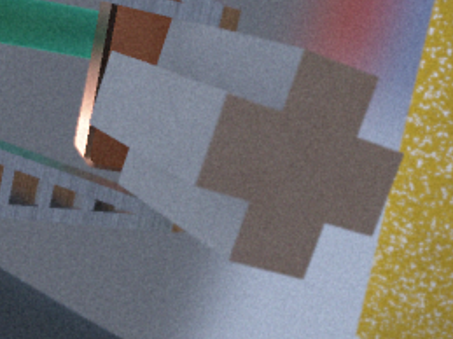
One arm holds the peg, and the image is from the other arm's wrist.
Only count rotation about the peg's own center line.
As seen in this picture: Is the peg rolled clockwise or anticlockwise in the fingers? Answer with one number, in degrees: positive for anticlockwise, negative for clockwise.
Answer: -6

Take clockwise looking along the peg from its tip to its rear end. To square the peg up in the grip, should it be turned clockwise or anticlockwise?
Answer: anticlockwise
